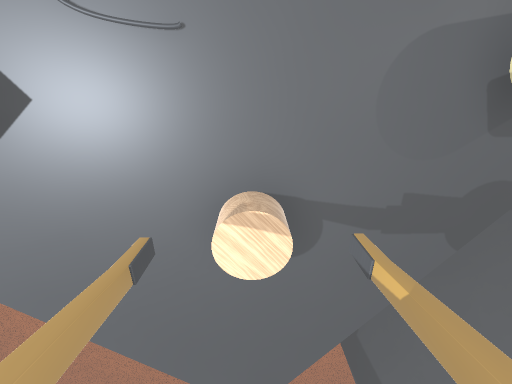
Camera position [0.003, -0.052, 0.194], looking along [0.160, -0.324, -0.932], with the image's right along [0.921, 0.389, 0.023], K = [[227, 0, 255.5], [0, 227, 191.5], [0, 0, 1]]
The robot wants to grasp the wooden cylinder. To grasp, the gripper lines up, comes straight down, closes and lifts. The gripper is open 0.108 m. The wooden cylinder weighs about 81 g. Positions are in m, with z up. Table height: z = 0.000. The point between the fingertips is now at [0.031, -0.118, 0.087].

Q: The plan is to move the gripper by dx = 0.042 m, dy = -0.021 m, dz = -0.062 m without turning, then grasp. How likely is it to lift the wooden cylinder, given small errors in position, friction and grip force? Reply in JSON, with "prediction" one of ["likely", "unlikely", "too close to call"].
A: {"prediction": "unlikely"}

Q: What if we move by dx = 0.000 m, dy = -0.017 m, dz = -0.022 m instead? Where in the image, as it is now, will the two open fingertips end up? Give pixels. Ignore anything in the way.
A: [160, 247] and [322, 244]

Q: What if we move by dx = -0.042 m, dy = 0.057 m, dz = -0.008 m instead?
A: [100, 112] and [328, 110]

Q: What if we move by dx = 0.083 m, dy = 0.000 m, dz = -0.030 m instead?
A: [282, 257] and [428, 254]
